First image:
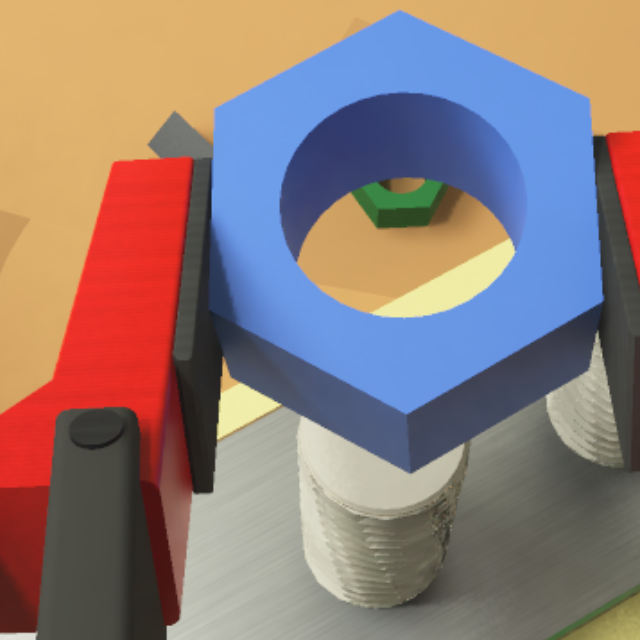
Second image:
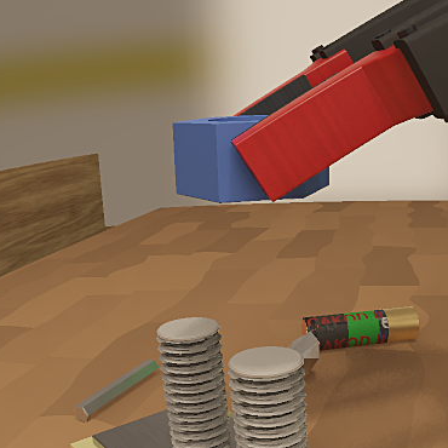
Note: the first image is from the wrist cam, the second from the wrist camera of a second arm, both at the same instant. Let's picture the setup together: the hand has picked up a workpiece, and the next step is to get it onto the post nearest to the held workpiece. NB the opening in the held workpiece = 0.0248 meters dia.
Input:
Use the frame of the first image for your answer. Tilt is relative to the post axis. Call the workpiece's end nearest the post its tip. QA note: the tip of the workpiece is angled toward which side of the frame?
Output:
Right
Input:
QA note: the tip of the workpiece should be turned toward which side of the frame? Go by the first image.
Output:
Left
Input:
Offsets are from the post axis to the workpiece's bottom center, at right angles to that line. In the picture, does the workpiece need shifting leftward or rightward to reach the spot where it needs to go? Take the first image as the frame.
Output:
It needs shifting leftward.
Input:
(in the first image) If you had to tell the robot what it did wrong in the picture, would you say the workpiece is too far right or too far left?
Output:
I'd say it's too far right.
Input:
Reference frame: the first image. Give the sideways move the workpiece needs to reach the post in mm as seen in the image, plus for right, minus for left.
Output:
-0.9 mm
